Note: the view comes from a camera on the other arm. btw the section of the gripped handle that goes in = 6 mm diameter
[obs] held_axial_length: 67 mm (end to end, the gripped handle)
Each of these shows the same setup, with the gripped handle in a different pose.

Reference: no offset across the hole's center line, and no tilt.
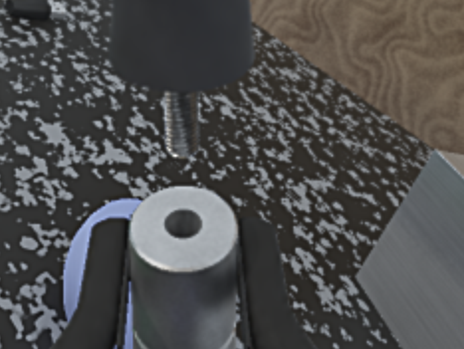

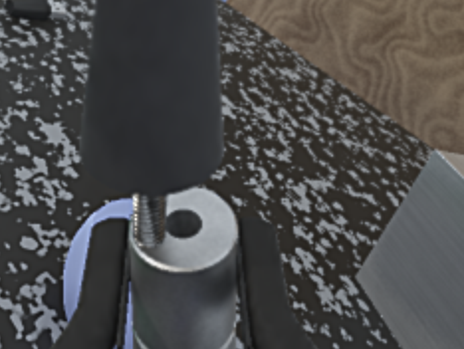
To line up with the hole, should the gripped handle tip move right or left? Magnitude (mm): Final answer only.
Right, 6.1 mm

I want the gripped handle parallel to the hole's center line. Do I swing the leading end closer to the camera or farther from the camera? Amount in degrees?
0 deg

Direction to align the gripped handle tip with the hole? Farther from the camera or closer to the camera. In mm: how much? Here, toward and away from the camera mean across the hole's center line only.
Farther, 2.7 mm

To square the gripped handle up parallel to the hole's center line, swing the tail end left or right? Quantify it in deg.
Left, 3 deg

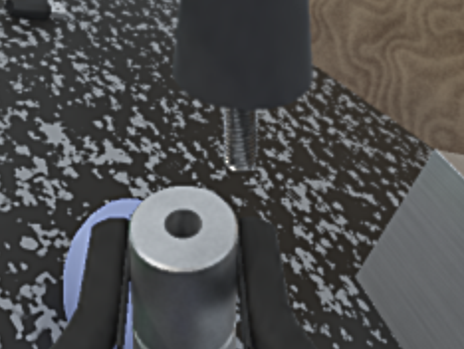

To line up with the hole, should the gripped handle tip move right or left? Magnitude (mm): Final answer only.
Left, 10.0 mm

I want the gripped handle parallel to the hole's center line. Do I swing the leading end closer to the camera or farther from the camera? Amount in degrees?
0 deg

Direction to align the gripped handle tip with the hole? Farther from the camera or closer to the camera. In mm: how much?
Closer, 3.7 mm

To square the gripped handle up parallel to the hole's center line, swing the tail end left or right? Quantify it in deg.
0 deg

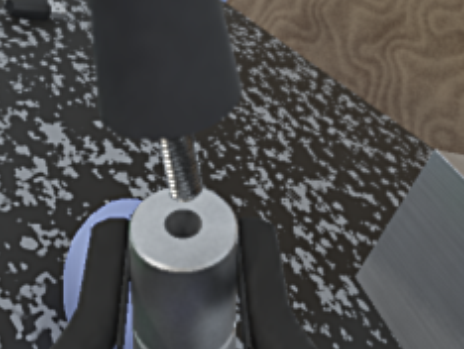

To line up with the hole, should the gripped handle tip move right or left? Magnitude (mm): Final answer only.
Left, 0.6 mm

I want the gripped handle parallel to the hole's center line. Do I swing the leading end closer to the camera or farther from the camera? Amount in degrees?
Farther, 2 deg

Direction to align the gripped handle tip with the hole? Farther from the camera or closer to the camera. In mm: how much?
Farther, 1.5 mm

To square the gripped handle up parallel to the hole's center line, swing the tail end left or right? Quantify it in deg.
Right, 8 deg

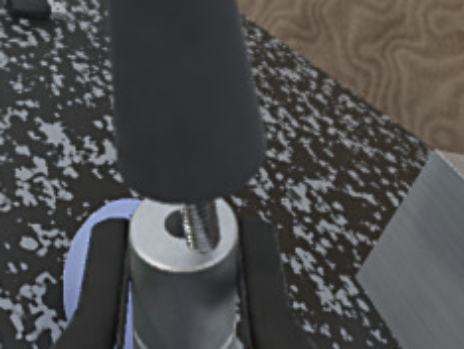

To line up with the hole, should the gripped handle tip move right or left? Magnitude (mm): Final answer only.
Left, 3.5 mm

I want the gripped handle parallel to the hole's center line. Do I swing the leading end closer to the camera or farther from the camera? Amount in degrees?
Closer, 2 deg

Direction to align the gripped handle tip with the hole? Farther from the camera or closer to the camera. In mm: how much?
Farther, 6.4 mm

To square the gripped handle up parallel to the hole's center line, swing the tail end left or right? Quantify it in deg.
Right, 6 deg

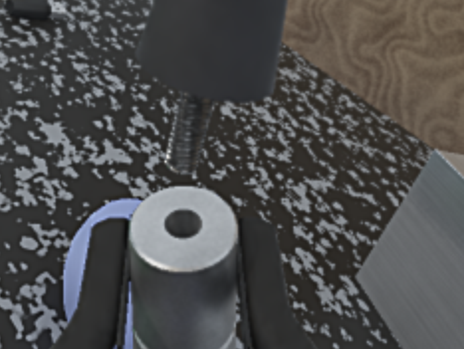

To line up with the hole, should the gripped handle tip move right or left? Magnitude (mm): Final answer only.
Right, 0.3 mm

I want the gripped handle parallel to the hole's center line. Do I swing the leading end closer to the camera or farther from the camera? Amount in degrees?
Farther, 7 deg

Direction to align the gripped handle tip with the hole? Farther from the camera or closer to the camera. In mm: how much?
Farther, 0.1 mm

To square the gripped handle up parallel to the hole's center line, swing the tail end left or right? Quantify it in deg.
Left, 14 deg

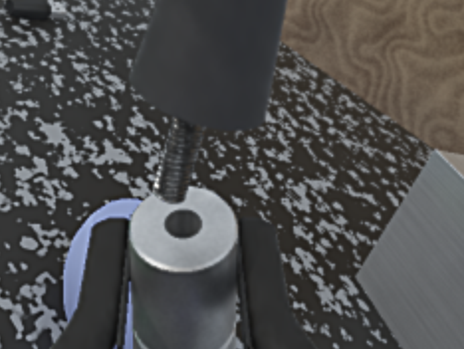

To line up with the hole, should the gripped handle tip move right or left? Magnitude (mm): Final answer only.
Right, 2.4 mm

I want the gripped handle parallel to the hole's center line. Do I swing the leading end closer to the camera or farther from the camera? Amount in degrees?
Farther, 10 deg

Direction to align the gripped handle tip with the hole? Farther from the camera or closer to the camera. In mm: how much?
Farther, 2.2 mm

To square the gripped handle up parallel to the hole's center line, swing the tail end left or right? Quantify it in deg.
Left, 16 deg
